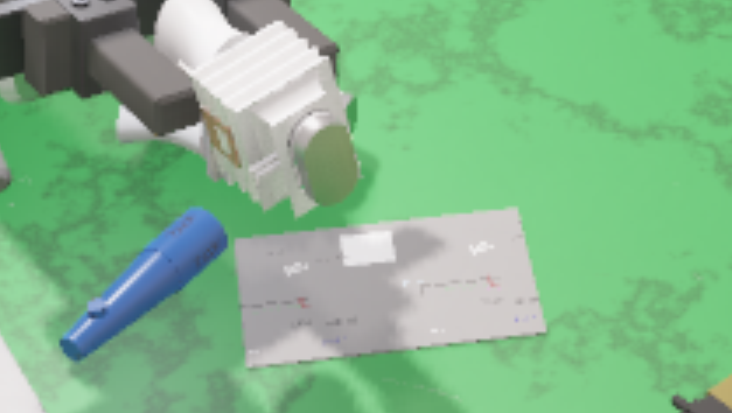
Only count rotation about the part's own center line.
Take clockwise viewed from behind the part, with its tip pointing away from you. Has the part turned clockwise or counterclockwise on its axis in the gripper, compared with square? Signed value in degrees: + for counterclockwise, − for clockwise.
-16
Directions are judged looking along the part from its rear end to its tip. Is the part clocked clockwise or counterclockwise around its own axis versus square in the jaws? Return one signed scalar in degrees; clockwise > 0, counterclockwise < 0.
16
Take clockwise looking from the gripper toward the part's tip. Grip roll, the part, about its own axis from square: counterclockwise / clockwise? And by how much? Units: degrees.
Clockwise, 16 degrees
